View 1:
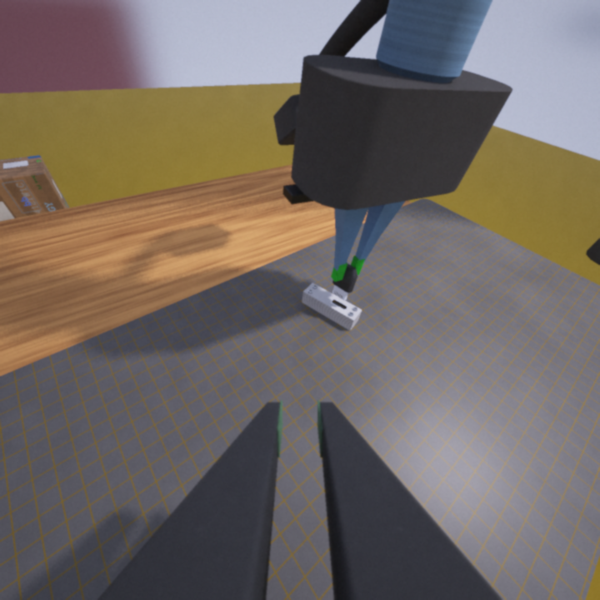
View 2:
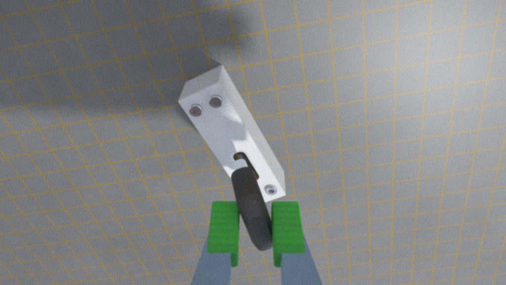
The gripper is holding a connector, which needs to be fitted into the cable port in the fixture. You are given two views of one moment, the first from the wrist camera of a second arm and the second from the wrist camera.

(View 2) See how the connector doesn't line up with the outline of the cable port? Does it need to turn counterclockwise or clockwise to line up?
counterclockwise
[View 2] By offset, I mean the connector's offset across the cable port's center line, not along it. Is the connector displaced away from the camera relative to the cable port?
No
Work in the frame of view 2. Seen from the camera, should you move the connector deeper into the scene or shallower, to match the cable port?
Deeper
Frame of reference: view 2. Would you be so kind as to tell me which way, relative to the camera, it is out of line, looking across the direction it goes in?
Toward the camera
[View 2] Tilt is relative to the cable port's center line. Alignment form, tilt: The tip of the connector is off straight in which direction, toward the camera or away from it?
The tip is off straight by 8° away from the camera.
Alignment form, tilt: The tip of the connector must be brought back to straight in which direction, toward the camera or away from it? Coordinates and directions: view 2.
The tip must be brought back 8° toward the camera.
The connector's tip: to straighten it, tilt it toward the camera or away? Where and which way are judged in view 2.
Toward, by 8°.
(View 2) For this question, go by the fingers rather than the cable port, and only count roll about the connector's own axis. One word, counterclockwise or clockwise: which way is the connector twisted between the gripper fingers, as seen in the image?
counterclockwise
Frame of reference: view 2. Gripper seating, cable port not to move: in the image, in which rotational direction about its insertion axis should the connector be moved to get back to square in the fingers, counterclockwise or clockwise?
Clockwise
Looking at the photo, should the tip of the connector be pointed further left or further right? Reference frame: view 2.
It should be pointed further right.
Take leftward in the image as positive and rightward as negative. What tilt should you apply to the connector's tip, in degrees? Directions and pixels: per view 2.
-11°
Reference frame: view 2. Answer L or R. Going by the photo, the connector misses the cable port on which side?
L
